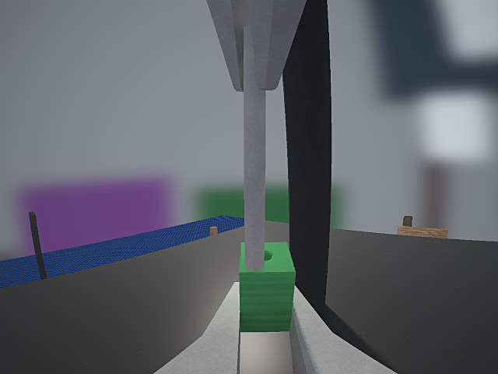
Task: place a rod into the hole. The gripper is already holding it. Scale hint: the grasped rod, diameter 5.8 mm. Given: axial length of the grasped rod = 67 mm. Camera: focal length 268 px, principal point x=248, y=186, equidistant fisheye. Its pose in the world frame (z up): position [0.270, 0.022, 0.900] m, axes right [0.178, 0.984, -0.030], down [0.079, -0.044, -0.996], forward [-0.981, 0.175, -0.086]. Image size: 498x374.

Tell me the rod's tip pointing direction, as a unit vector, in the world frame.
[-0.13, 0.00, -0.99]

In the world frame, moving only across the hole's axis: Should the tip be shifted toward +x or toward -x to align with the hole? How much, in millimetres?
-x, 9.4 mm

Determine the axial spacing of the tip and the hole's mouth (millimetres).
2.1 mm

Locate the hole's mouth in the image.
x=262, y=255

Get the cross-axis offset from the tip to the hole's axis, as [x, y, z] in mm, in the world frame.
[-9.4, 4.6, 1.6]

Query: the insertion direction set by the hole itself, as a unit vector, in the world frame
[-0.16, 0.00, -0.99]

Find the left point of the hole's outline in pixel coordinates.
x=252, y=255

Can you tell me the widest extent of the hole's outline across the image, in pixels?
19 px

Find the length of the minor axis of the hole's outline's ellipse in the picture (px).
9 px

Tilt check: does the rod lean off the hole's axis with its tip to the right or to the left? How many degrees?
0°

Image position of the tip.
x=254, y=265

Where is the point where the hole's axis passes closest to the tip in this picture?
x=262, y=249

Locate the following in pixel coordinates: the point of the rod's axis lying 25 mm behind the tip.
x=254, y=183

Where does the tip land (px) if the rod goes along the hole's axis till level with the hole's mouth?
x=254, y=271

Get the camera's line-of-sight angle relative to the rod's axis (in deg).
61°

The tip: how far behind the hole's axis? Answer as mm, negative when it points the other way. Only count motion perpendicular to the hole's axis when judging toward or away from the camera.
-10.3

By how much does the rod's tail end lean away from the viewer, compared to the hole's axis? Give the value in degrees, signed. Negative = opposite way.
2

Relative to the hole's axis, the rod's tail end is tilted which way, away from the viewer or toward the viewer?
away

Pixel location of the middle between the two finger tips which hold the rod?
x=255, y=90

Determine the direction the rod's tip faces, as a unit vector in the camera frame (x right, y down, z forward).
[0.00, 0.98, 0.22]
